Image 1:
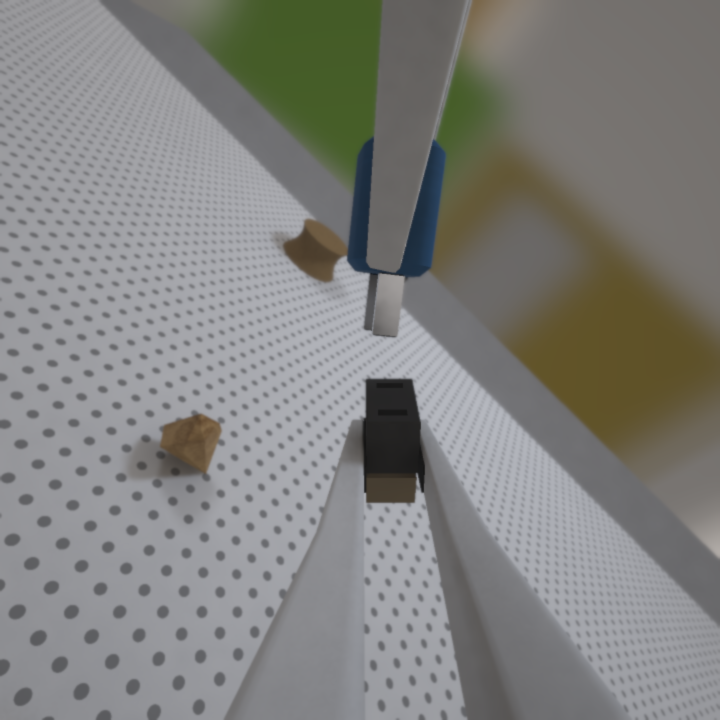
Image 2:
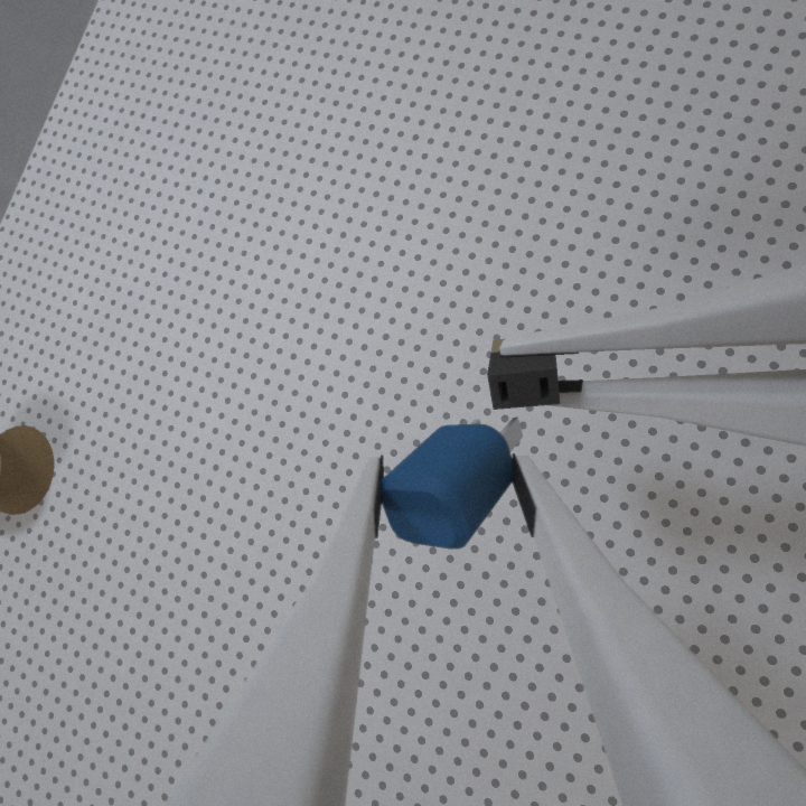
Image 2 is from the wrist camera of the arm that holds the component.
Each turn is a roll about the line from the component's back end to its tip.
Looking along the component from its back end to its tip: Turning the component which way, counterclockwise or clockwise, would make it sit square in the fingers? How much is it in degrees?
20 degrees clockwise
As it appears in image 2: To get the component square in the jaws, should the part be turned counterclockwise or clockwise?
Clockwise
